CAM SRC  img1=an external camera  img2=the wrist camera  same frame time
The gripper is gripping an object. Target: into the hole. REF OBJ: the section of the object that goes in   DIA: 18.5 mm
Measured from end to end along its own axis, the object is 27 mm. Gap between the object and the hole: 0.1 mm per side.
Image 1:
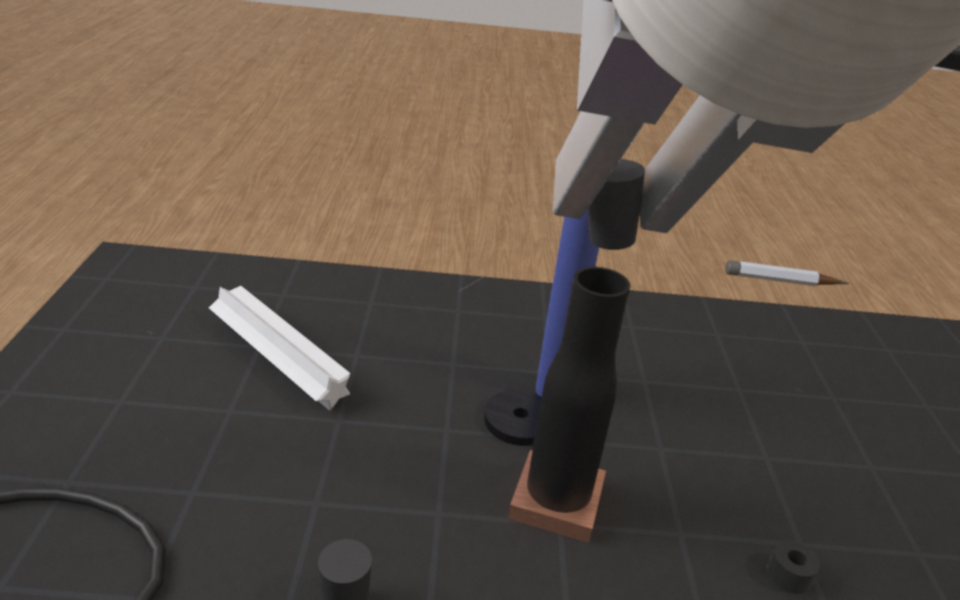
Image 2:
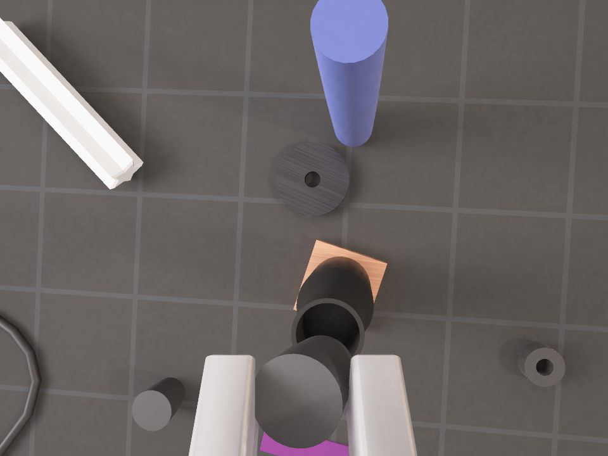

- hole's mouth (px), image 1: (602, 281)
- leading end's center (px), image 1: (612, 239)
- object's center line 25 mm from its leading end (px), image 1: (615, 174)
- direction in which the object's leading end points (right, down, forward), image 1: [0.05, 0.84, 0.54]
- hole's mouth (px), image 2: (327, 334)
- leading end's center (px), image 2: (322, 367)
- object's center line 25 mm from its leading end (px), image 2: (297, 398)
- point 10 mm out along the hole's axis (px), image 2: (325, 342)
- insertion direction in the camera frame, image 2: [0.10, -0.02, 0.99]
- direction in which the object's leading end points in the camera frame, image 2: [0.24, -0.01, 0.97]
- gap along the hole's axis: 20 mm
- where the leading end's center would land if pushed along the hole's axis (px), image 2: (326, 348)
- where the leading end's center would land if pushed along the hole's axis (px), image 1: (603, 286)

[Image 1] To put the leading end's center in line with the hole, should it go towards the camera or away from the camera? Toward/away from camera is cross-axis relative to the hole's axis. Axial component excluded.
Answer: away

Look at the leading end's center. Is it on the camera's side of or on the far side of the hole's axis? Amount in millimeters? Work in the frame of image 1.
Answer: camera's side, 4 mm

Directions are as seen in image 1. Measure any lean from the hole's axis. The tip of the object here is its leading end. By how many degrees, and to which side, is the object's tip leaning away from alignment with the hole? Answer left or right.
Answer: 8.0 degrees, right

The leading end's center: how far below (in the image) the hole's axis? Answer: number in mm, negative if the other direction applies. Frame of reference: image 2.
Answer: 4
